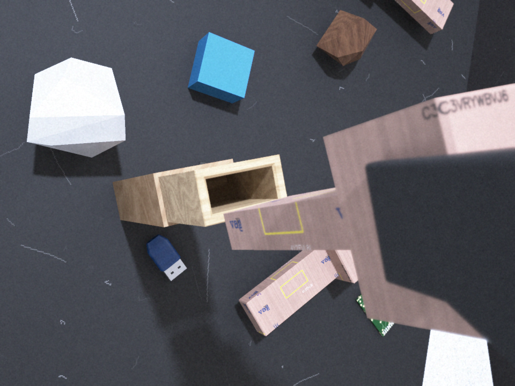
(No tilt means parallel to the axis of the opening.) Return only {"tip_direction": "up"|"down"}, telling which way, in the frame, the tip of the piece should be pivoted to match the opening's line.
{"tip_direction": "up"}

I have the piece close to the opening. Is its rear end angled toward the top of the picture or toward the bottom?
Top

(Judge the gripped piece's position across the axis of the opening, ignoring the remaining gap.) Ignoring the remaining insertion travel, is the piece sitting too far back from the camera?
Yes.

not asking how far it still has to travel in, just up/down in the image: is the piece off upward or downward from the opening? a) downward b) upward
a
